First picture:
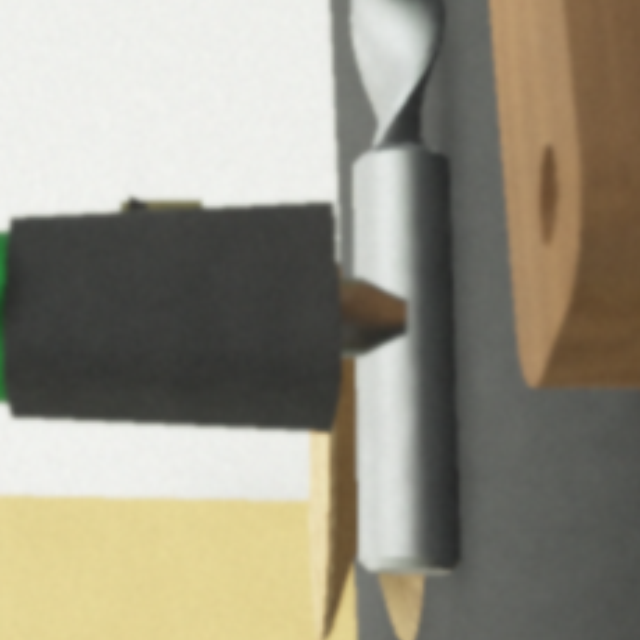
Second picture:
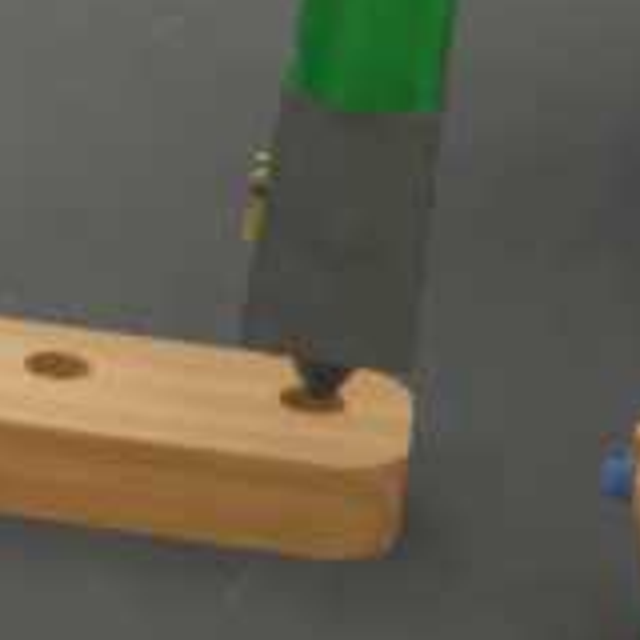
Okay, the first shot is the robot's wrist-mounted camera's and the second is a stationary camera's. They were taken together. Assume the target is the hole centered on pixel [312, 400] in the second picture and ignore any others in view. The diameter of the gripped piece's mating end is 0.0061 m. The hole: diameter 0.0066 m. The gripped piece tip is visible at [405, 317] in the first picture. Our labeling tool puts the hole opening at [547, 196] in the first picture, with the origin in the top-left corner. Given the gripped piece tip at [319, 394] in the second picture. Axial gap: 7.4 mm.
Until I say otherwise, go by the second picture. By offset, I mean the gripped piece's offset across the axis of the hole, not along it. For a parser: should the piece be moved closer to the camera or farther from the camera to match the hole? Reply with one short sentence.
It should be moved farther from the camera.
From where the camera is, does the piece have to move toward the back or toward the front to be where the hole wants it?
back
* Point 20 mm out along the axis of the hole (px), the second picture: [338, 205]
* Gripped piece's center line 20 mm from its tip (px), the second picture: [350, 186]
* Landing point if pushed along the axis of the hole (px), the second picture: [309, 467]
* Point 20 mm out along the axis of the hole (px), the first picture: [228, 203]
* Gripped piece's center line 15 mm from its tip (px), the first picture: [197, 317]
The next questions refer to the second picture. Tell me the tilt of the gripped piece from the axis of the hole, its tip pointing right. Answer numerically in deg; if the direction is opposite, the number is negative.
-1.0
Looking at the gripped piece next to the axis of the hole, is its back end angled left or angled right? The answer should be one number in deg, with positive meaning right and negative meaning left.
1.0
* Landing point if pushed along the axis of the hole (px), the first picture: [512, 316]
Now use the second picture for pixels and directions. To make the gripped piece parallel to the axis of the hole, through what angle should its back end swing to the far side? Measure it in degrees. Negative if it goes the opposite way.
-2.5
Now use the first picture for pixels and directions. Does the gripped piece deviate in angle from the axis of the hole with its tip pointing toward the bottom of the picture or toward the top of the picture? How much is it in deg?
0.4 degrees down
